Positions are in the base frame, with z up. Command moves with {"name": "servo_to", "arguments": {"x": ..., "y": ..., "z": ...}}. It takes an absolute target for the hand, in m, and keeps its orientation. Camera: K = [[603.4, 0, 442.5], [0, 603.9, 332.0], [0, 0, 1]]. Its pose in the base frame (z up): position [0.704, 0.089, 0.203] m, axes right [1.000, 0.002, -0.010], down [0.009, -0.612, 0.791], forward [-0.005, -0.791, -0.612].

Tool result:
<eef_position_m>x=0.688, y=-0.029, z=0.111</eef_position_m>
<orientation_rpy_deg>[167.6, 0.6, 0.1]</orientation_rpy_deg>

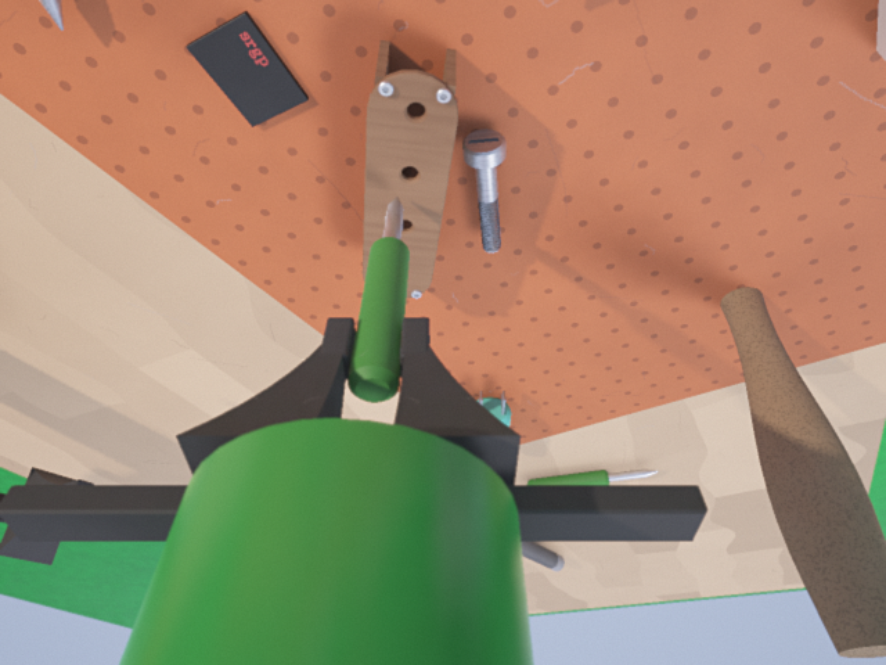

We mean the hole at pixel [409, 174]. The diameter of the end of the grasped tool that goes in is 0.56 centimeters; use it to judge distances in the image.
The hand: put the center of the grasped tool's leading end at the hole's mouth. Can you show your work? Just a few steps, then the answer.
Now at x=0.688, y=-0.029, z=0.111
Move by x=0.005, y=0.007, z=-0.003
x: 0.688 + 0.005 = 0.693
y: -0.029 + 0.007 = -0.022
z: 0.111 - 0.003 = 0.108
=> {"name": "servo_to", "arguments": {"x": 0.693, "y": -0.022, "z": 0.108}}

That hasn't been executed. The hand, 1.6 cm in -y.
{"name": "servo_to", "arguments": {"x": 0.688, "y": -0.045, "z": 0.111}}
